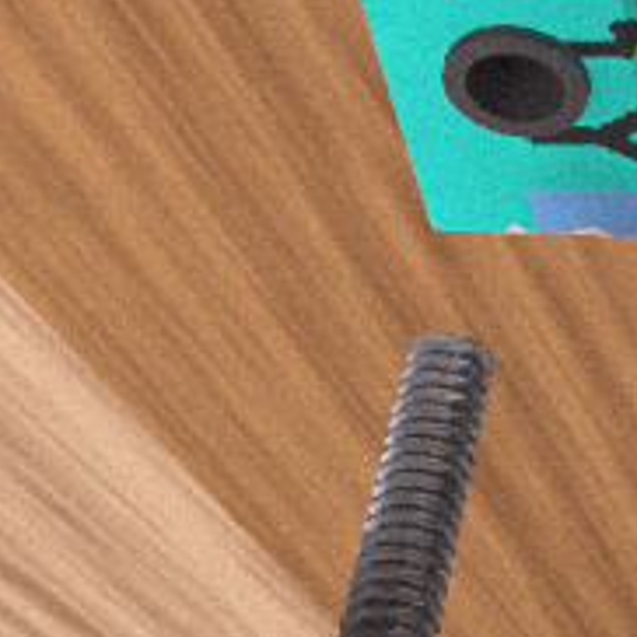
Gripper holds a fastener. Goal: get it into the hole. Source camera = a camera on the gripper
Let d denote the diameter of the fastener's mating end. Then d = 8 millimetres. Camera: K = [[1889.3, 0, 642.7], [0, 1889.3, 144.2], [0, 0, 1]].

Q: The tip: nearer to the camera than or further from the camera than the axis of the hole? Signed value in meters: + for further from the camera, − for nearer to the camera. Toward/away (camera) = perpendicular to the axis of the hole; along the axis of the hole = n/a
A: 0.011
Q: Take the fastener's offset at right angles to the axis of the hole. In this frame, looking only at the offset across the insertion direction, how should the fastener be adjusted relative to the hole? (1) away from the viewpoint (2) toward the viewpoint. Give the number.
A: 2
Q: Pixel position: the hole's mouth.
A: (514, 88)
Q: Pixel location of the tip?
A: (452, 355)
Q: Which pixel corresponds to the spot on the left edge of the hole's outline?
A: (464, 77)
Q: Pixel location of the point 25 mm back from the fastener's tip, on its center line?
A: (391, 619)
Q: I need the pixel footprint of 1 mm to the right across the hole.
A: 11.2
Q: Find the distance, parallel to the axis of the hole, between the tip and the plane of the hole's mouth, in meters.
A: 0.022 m
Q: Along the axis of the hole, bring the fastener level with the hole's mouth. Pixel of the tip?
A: (497, 165)
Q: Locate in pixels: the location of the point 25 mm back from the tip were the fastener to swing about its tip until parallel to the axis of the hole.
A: (391, 619)
